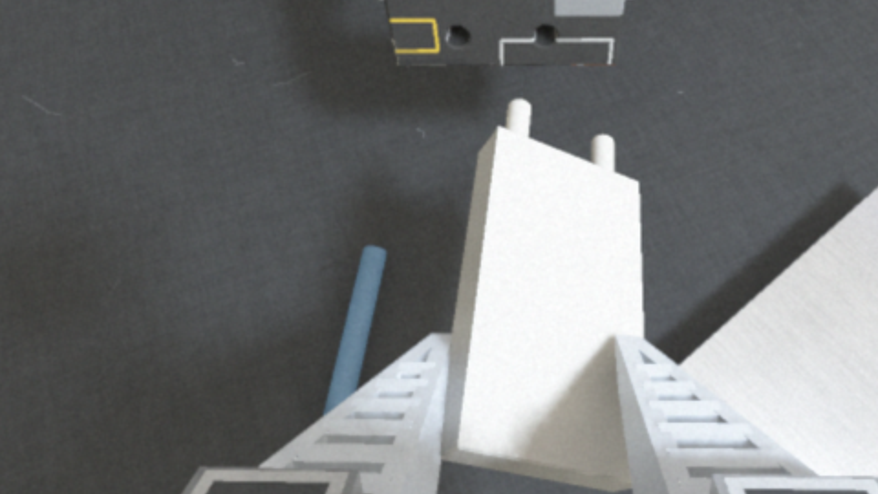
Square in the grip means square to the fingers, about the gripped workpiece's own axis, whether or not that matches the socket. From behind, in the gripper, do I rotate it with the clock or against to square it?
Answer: against
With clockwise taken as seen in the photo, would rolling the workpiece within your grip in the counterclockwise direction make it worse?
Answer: No
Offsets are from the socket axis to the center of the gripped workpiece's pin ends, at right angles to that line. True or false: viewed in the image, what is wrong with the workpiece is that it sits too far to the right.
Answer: True
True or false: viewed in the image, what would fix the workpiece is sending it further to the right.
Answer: False
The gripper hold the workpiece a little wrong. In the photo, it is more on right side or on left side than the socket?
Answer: Right side
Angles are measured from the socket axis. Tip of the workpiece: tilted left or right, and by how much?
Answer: Right by 4°
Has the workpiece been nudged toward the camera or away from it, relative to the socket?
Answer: Away from it
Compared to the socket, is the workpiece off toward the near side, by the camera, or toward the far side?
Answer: Toward the far side, 6.3 mm.
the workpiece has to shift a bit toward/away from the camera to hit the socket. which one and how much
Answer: toward, 6.3 mm
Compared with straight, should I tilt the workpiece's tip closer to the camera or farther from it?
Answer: Farther from the camera.
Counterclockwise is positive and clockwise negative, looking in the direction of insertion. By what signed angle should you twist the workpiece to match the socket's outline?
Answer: +29°
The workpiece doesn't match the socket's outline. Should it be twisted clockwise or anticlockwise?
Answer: anticlockwise
